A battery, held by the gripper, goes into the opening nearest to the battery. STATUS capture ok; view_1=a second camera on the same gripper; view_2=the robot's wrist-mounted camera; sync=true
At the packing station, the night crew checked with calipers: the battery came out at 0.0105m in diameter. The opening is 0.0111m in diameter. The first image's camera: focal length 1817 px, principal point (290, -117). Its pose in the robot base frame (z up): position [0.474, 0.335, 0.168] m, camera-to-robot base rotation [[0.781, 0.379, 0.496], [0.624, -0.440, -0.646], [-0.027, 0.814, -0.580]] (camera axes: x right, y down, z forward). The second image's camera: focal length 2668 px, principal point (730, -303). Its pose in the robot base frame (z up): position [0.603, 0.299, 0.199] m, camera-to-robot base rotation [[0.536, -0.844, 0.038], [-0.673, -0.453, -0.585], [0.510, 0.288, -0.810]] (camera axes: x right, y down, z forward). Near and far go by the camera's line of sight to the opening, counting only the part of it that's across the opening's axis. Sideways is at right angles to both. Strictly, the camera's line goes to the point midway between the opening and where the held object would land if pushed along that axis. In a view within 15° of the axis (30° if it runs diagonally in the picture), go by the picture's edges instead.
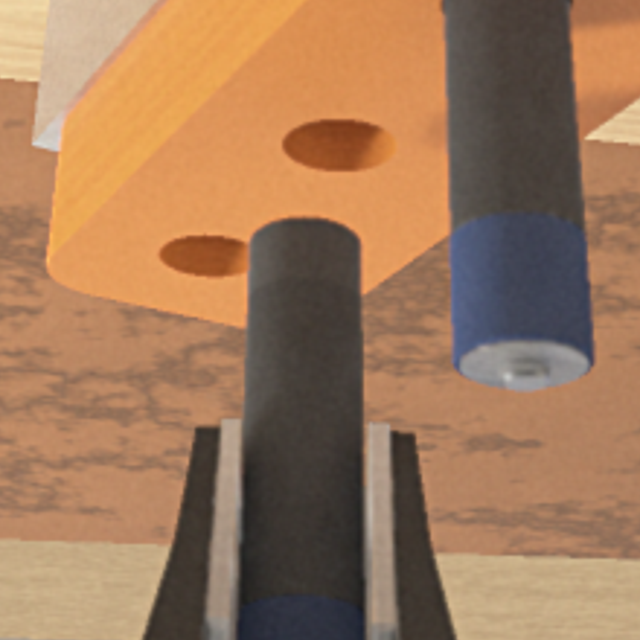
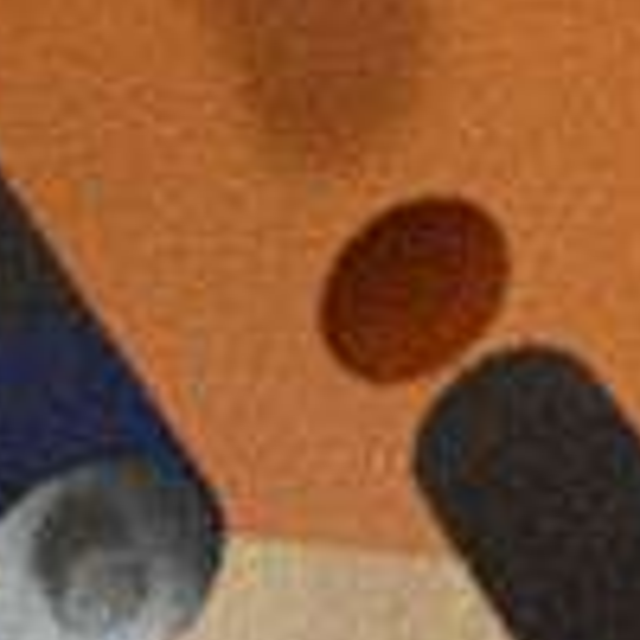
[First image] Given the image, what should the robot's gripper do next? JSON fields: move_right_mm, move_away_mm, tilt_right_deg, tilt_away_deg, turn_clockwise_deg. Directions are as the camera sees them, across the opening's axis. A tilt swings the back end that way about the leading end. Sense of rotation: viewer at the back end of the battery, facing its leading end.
{"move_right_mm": 3.1, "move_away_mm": -0.4, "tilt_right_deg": -1, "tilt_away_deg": 5, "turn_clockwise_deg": 0}
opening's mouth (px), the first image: (339, 146)
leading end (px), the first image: (305, 241)
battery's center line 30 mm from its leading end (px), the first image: (301, 566)
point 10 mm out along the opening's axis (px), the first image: (338, 243)
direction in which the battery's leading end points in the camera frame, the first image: [0.01, -0.76, 0.65]
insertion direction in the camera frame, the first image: [0.03, -0.81, 0.58]
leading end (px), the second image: (507, 433)
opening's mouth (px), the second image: (416, 290)
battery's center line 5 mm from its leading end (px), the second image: (545, 488)
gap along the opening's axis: 9.8 mm
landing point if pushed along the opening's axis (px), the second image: (425, 339)
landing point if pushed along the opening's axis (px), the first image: (307, 147)
